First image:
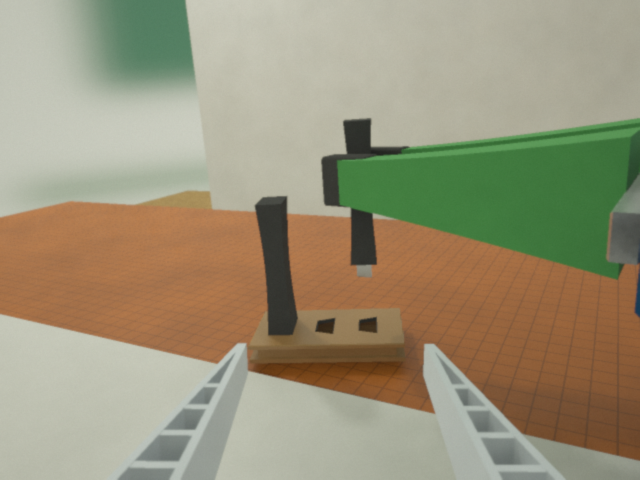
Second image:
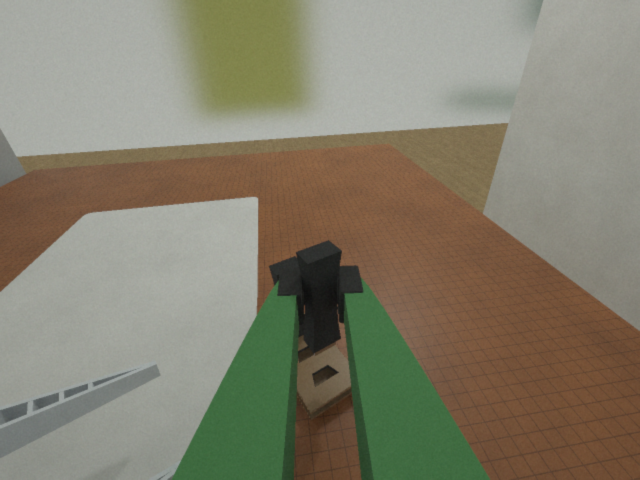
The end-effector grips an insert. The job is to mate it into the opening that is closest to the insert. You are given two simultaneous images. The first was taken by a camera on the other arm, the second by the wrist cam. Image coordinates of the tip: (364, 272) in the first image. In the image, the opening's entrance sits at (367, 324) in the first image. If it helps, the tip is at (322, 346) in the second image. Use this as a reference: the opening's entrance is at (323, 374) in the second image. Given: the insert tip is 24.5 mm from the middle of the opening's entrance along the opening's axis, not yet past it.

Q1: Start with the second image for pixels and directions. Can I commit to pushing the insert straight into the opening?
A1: Yes. It's lined up and straight, so guide it straight in.
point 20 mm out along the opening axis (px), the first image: (366, 282)
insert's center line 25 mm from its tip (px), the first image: (362, 216)
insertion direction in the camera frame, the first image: [0.07, 0.96, 0.27]
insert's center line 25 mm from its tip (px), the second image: (321, 314)
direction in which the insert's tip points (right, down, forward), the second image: [0.03, 0.85, 0.53]
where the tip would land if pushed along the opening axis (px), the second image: (323, 373)
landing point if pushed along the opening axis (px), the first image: (367, 324)
